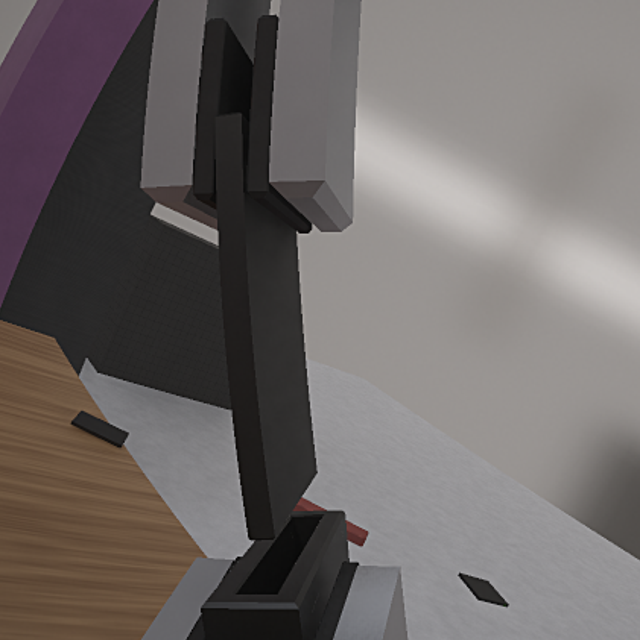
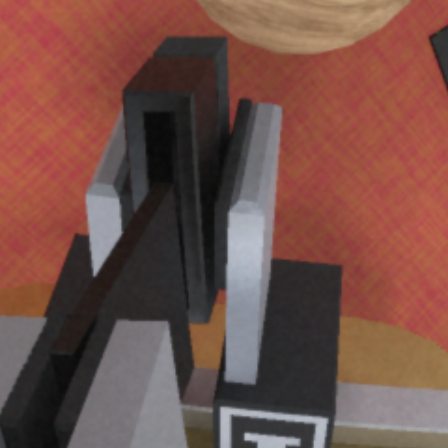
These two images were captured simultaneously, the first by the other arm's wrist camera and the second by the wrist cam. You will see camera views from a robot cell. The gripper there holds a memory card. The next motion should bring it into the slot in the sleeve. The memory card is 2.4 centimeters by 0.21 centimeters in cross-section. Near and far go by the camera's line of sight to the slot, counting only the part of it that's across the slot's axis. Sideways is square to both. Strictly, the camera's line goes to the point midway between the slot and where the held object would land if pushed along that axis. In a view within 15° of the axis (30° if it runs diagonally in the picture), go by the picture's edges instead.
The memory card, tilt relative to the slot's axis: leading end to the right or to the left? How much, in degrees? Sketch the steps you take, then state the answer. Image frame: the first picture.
Leading end at (288, 502)
20 mm back along its center line: (267, 280)
If it were straight, that would be at (275, 280)
The difference has a component of 8.7 px to the left
At about 11.13 px/mm, that's 8.7 / 11.13 = 0.8 mm
Its back end leans asin(0.8 / 20) = 2° that way, so its leading end points to the right
So: Right, 2°

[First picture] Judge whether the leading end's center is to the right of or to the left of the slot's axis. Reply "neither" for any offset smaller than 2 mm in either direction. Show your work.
Leading end at (288, 502), slot at (285, 548)
Gap along the axis ≈ 5.9 mm
Pushed straight in, it lands at (295, 563)
Its miss has a component of 8.3 px to the right
Scale that way ≈ 10.31 px/mm
Offset = 8.3 / 10.31 = 0.8 mm
So: neither

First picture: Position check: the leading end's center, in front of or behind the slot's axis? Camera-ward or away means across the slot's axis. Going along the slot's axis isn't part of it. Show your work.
The first picture: leading end at (288, 502), slot at (285, 548)
The second picture: leading end at (175, 279), slot at (165, 215)
Let g be the gap along the axis, d the offset away from the first picture's camera, and s the offset to the right in the first picture
s ≈ 0.8 mm
In the first picture it looks 4.1 mm out along the axis: 0.96 g + 0.29 d = 4.1
In the second picture it looks 6.0 mm out along the axis: 0.49 g - 0.67 d - 0.56 s = 6.0
Solving: g = 5.9 mm, d = -5.3 mm
So: In front

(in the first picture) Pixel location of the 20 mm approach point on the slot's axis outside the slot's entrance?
(269, 345)

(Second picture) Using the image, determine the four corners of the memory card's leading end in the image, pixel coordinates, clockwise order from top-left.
(154, 182), (173, 182), (195, 365), (177, 364)

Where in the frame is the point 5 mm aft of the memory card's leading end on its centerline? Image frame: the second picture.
(164, 302)

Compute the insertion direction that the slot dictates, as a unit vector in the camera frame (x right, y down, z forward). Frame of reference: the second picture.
[0.00, -0.30, 0.96]

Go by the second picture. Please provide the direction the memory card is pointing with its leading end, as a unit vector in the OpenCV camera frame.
[0.04, -0.29, 0.95]

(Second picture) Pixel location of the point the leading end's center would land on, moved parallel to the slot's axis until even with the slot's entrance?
(184, 254)
